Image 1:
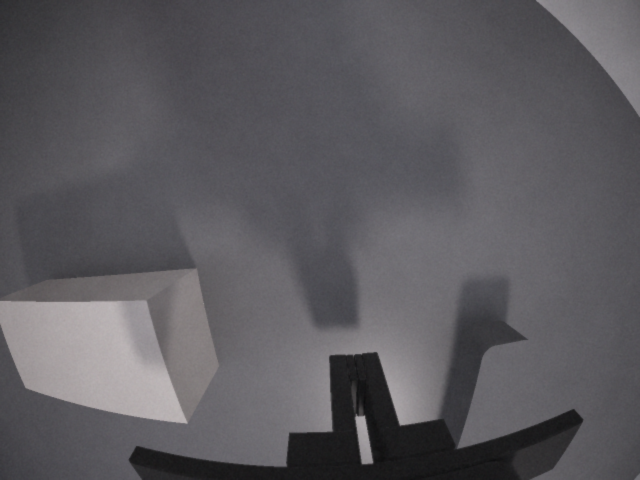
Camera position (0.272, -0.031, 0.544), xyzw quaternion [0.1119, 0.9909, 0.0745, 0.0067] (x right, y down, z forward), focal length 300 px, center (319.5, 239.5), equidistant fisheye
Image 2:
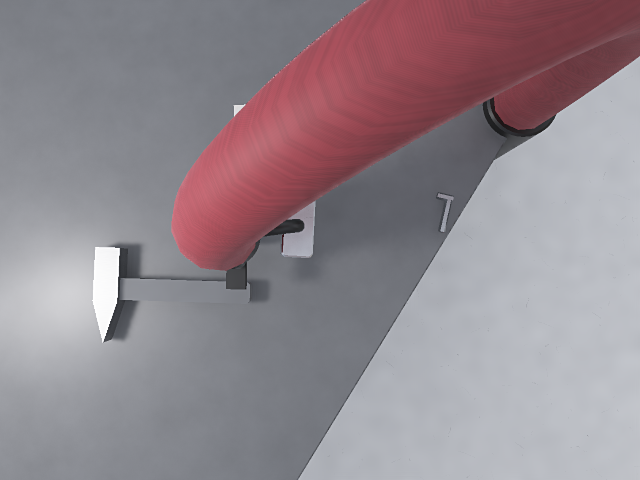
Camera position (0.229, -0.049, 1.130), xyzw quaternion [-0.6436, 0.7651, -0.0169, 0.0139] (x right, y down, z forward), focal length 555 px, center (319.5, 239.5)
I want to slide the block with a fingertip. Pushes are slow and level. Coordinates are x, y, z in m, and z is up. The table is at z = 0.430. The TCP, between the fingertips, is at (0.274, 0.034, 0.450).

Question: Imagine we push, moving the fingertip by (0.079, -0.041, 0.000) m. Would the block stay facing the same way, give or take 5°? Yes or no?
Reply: No
